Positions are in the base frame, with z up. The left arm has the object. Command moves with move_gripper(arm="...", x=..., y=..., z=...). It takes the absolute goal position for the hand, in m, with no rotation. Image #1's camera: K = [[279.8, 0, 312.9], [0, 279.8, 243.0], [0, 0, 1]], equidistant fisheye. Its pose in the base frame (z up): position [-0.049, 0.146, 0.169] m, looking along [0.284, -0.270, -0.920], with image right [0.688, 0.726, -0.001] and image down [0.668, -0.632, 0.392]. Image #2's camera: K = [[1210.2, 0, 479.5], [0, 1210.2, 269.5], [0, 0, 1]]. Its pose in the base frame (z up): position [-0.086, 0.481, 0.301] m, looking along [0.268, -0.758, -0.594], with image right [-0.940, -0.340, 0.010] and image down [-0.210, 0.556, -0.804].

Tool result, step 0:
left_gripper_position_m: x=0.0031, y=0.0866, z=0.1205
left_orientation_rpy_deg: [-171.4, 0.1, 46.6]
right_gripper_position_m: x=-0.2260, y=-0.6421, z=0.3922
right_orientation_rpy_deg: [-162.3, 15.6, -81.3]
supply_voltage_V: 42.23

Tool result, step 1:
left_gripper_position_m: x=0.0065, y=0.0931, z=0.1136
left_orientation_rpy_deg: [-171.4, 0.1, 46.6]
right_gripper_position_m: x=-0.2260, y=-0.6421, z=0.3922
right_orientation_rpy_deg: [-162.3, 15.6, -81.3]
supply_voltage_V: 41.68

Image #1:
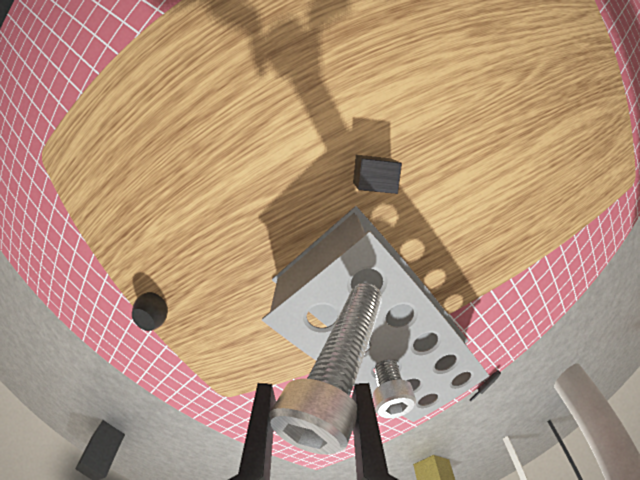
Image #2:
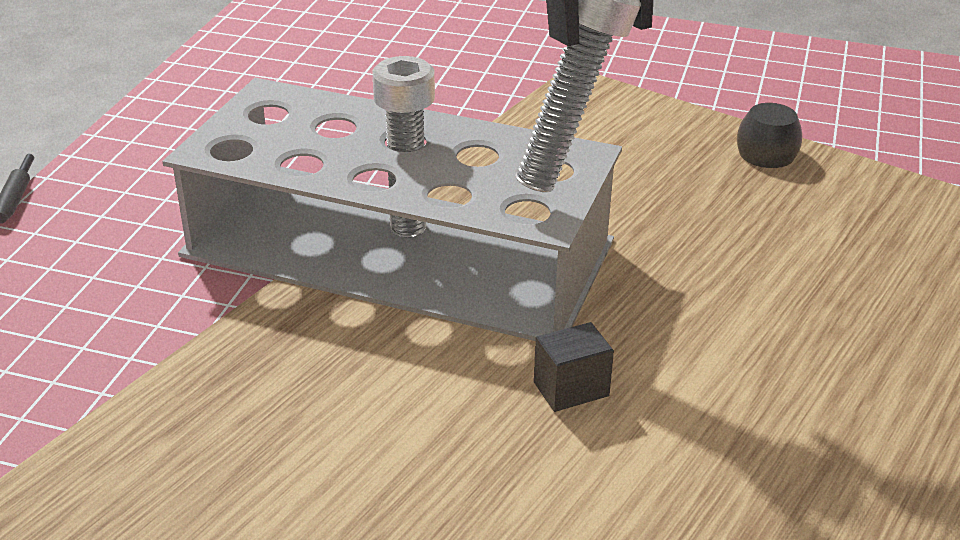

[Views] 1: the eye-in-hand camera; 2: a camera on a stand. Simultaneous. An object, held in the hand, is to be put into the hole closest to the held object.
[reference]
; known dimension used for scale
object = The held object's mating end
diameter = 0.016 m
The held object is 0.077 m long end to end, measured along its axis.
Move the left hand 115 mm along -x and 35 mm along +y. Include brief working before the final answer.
Now at x=0.0065, y=0.0931, z=0.1136
Move by x=-0.1150, y=0.0350, z=0.0000
x: 0.0065 - 0.1150 = -0.1085
y: 0.0931 + 0.0350 = 0.1281
z: 0.1136 + 0.0000 = 0.1136
Final answer: move_gripper(arm="left", x=-0.1085, y=0.1281, z=0.1136)
